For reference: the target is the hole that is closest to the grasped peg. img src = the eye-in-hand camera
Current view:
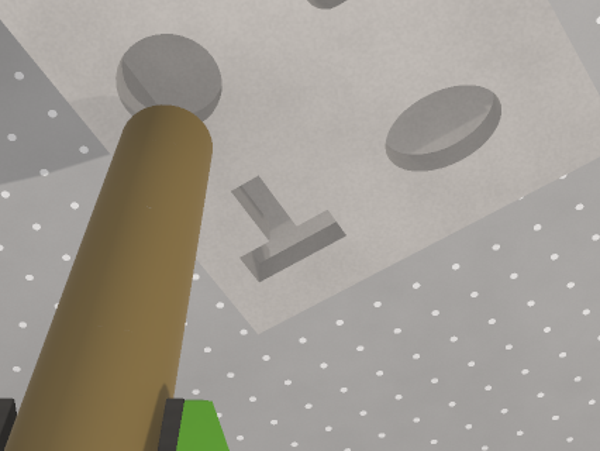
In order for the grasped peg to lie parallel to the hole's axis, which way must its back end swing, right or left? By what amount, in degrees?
0°

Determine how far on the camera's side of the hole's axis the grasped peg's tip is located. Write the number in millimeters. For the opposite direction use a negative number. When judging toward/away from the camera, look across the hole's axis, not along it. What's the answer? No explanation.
-8.6

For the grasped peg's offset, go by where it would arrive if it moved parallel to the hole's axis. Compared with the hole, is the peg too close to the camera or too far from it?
Too far

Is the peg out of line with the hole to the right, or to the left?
right

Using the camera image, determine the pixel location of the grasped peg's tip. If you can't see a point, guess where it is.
x=167, y=141

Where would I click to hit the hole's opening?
x=169, y=83

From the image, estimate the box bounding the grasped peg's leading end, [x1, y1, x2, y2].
[132, 109, 203, 172]

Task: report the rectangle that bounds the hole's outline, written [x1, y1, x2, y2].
[115, 34, 221, 131]

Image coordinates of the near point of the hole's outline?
x=182, y=36

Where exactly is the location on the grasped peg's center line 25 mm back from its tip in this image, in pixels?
x=150, y=209

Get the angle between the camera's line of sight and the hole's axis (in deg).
24

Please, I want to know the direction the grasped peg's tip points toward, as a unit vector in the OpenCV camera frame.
[0.00, -0.42, 0.91]

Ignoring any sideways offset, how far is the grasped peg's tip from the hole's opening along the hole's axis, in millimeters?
7.7 mm

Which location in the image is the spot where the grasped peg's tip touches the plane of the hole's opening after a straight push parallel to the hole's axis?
x=172, y=124

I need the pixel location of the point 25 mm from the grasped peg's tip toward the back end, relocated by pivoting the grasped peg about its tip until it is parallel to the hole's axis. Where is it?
x=150, y=209

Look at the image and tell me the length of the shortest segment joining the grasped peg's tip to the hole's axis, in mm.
9.0

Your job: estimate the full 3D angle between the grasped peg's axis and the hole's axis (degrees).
0
